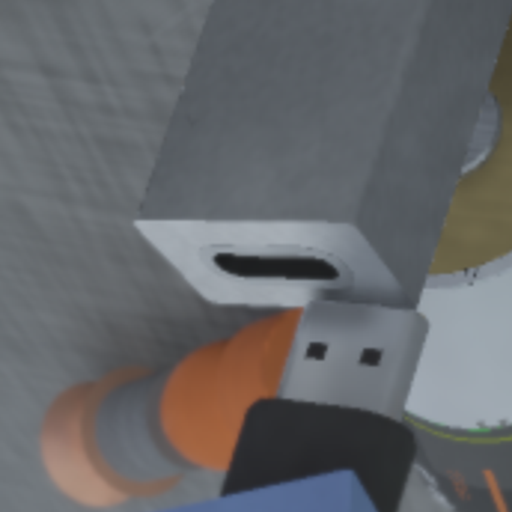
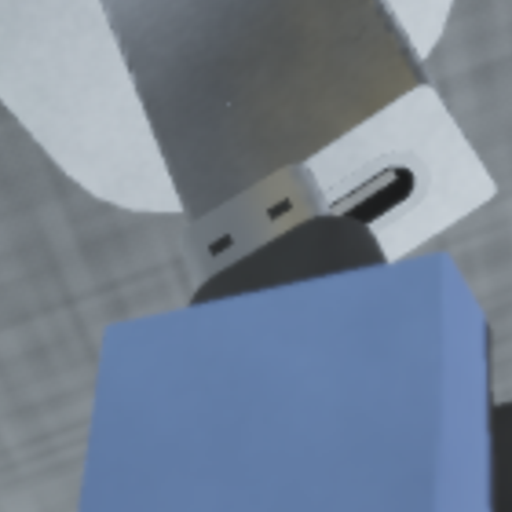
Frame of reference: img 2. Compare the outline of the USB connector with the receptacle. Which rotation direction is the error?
Clockwise

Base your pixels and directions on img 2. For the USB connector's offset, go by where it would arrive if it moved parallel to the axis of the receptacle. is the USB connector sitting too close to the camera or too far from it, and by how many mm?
too close to the camera, 4 mm

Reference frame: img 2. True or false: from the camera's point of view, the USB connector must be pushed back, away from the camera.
True

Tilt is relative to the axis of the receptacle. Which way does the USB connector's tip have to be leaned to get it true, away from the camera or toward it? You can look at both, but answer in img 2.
Toward

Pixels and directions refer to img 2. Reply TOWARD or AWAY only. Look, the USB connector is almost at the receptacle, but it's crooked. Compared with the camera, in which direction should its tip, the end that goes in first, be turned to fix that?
TOWARD

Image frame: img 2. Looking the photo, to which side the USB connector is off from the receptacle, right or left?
Left
